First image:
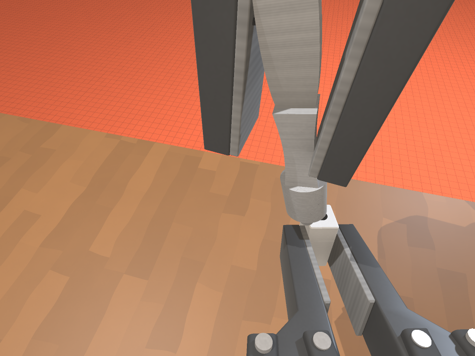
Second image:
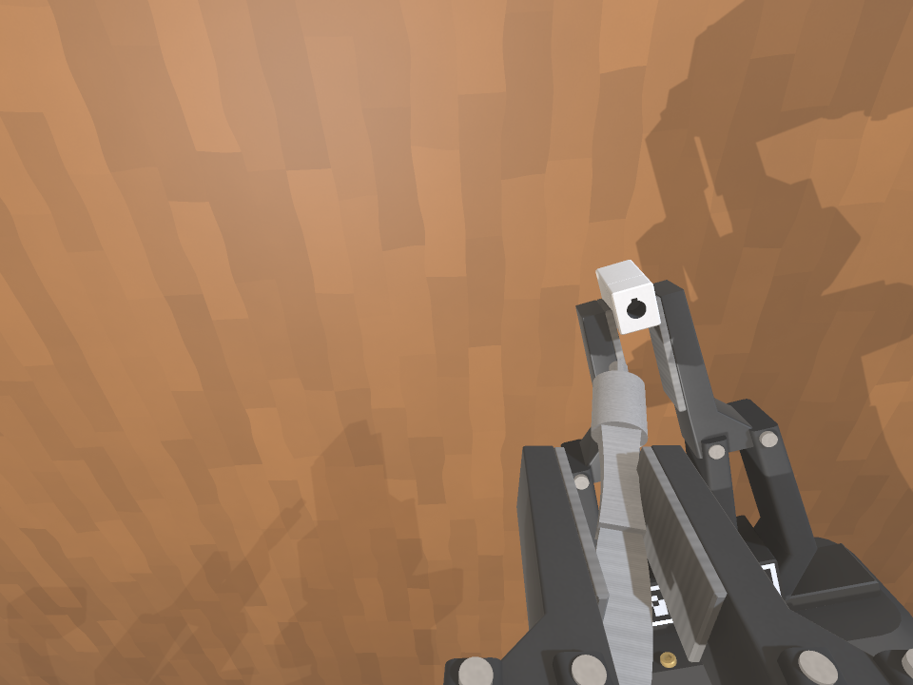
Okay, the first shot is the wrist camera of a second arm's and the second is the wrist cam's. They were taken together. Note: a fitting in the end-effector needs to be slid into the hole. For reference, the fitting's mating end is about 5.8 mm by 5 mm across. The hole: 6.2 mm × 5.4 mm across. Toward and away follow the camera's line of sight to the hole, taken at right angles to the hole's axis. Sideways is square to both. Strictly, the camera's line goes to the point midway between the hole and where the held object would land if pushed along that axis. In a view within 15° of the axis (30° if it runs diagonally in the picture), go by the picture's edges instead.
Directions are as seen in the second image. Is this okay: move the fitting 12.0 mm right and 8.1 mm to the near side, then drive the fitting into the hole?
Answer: No. Swing the fitting's tail end 17° right and 9° to the near side, pivoting on its tip. Roll it 19° counterclockwise, as seen from its tail end. Then make that move, and slide it straight in.
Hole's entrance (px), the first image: (320, 215)
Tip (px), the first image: (306, 219)
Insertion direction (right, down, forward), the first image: [-0.01, 0.78, 0.62]
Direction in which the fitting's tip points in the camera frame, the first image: [0.23, 0.60, 0.77]
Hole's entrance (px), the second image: (636, 309)
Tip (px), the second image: (618, 367)
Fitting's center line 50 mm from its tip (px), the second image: (619, 529)
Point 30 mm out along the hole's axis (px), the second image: (668, 354)
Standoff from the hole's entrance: 9.5 mm
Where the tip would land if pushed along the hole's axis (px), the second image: (611, 353)
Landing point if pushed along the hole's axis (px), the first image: (302, 237)
